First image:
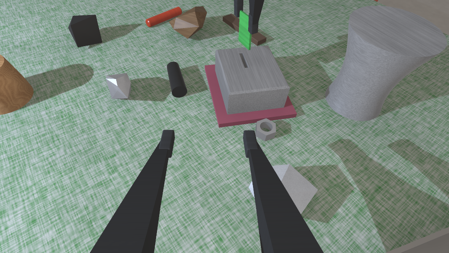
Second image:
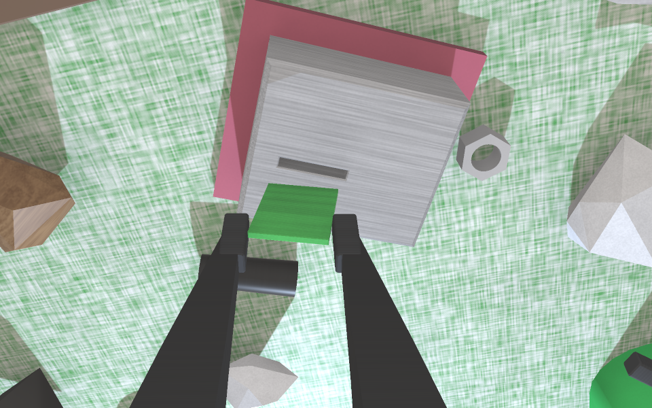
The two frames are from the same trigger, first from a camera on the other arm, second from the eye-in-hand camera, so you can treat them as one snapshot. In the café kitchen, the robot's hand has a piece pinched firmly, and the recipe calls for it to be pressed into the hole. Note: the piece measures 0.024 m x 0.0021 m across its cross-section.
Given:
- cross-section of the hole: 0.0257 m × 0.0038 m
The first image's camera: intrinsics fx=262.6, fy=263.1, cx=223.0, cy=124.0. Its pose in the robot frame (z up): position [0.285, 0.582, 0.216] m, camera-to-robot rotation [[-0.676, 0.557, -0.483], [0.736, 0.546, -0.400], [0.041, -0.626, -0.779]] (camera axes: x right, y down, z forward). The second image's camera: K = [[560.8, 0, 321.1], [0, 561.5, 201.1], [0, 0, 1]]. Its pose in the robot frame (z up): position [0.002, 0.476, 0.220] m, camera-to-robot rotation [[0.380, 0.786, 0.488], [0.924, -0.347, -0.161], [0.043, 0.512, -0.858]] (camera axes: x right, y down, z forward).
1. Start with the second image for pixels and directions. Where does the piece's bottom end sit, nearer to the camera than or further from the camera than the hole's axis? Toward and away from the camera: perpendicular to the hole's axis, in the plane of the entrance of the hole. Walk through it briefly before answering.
The second image: leading end at (303, 188), hole at (313, 168)
The first image: leading end at (244, 45), hole at (243, 59)
Let g be the gap along the axis, d the offset away from the second image's camera, and s the offset to the right in the second image
s ≈ -3.8 mm
In the second image it looks 6.4 mm out along the axis: 0.46 g + 0.89 d + 0.02 s = 6.4
In the first image it looks 14.9 mm out along the axis: 0.8 g - 0.34 d - 0.5 s = 14.9
Solving: g = 15.9 mm, d = -0.9 mm
Answer: Nearer

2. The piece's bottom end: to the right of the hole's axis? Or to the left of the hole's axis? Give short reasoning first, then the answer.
Leading end at (303, 188), hole at (313, 168)
Gap along the axis ≈ 15.9 mm
Pushed straight in, it lands at (302, 167)
Its miss has a component of 10.4 px to the left
Scale that way ≈ 2.72 px/mm
Offset = 10.4 / 2.72 = 3.8 mm
Answer: Left

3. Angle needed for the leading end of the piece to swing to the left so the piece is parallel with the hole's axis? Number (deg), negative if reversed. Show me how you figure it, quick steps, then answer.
Leading end at (303, 188)
30 mm back along its center line: (288, 235)
If it were straight, that would be at (304, 238)
The difference has a component of 15.7 px to the left
At about 3.38 px/mm, that's 15.7 / 3.38 = 4.6 mm
Its rear end leans asin(4.6 / 30) = 9° that way, so its leading end points to the right
Answer: 9

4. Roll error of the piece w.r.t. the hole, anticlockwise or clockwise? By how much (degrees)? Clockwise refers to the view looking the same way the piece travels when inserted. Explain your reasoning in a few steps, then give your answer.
Across its leading end, its midline runs from (268, 185) to (338, 191)
Matched to the hole, that would run from (269, 179) to (337, 197)
So it's rolled about 12° anticlockwise
Answer: 12 degrees anticlockwise
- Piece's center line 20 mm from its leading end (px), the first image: (245, 26)
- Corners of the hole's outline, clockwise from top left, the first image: (239, 52), (242, 52), (248, 67), (244, 67)
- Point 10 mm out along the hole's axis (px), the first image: (244, 52)
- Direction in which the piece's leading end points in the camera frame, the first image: [0.00, 0.74, 0.67]
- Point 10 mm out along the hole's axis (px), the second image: (313, 182)
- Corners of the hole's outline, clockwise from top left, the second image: (279, 157), (348, 171), (345, 179), (277, 166)
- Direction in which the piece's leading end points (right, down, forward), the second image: [0.11, -0.48, 0.87]
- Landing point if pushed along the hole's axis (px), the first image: (242, 57)
